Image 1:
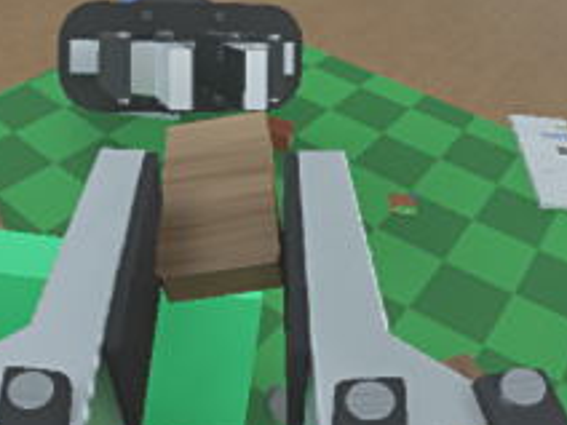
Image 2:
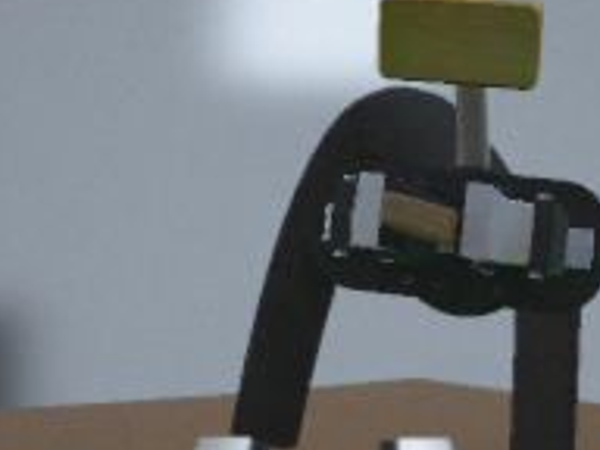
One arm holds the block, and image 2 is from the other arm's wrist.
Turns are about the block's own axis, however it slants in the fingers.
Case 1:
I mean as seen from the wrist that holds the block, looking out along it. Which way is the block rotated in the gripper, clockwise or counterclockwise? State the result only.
counterclockwise
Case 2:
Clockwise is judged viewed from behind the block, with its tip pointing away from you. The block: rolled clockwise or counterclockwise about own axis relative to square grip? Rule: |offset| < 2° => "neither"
counterclockwise
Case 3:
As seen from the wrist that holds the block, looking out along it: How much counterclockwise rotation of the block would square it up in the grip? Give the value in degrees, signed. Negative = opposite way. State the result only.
-10
